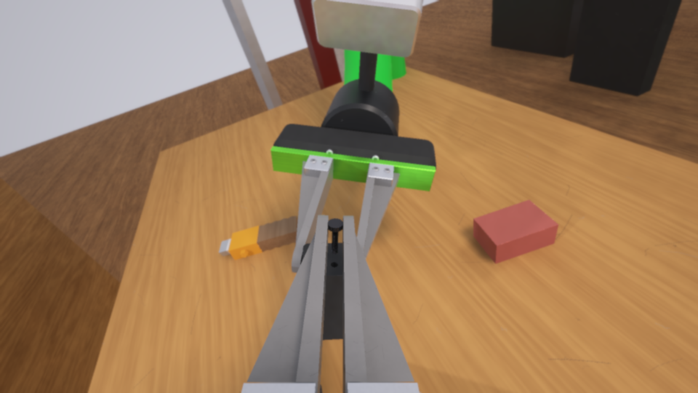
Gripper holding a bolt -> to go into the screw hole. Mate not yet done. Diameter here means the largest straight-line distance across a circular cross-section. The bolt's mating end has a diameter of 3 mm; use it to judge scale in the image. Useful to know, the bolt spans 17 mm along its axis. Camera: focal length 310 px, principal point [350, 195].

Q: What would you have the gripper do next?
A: It's lined up and straight, so guide it straight in.
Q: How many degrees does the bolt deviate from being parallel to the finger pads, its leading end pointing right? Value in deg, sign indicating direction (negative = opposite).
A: 0.0
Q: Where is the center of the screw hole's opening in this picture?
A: [334, 264]
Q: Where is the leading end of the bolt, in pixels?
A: [334, 252]
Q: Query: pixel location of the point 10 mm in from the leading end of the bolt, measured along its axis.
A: [335, 236]
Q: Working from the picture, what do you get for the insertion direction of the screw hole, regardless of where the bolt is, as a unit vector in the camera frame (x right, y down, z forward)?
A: [-0.05, 0.85, 0.53]
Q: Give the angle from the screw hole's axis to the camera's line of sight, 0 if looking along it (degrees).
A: 45.1
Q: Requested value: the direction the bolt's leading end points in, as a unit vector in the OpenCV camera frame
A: [-0.05, 0.85, 0.53]
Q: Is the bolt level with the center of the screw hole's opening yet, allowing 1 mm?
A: no
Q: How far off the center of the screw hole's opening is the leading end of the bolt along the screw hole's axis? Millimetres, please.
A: 8 mm
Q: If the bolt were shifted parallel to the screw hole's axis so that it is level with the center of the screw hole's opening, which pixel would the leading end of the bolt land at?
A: [334, 264]
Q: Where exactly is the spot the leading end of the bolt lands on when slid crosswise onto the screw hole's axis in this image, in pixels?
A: [334, 252]
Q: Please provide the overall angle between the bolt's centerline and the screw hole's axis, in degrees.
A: 0.0
